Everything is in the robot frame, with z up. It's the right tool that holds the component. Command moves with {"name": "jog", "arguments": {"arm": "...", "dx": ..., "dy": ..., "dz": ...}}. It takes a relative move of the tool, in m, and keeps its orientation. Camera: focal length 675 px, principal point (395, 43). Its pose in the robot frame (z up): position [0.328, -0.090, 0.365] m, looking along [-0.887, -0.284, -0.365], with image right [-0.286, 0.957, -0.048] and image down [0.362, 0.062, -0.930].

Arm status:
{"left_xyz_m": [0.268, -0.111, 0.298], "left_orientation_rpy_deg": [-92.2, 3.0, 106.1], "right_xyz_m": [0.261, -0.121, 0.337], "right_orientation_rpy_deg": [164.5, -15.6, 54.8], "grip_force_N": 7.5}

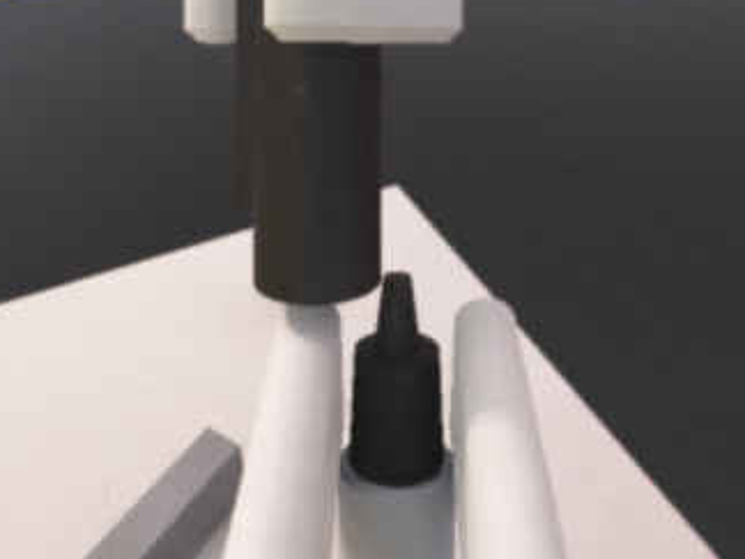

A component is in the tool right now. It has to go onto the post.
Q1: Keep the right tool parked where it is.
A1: {"name": "jog", "arguments": {"arm": "right", "dx": 0.000, "dy": 0.000, "dz": 0.000}}
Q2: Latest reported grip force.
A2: 7.5 N
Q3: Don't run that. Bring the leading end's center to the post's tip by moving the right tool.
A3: {"name": "jog", "arguments": {"arm": "right", "dx": -0.005, "dy": 0.008, "dz": -0.002}}
